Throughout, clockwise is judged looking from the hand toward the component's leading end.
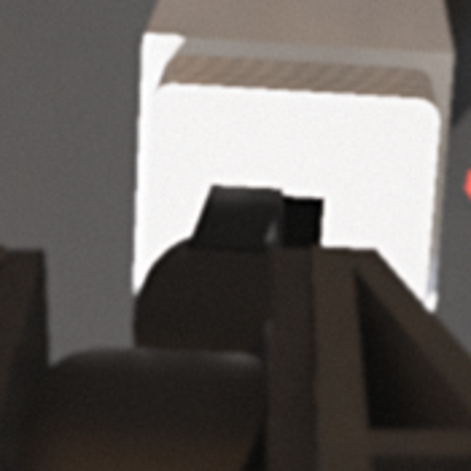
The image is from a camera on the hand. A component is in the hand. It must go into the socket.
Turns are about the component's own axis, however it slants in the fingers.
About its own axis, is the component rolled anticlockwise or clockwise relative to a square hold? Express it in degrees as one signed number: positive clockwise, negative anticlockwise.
-1
